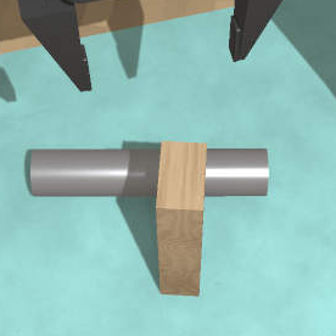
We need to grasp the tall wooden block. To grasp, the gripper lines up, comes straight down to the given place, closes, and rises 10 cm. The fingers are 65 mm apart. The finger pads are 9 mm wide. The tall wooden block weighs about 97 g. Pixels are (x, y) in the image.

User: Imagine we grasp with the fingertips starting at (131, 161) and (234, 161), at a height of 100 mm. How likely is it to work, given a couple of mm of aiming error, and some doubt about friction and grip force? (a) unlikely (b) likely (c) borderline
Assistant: c
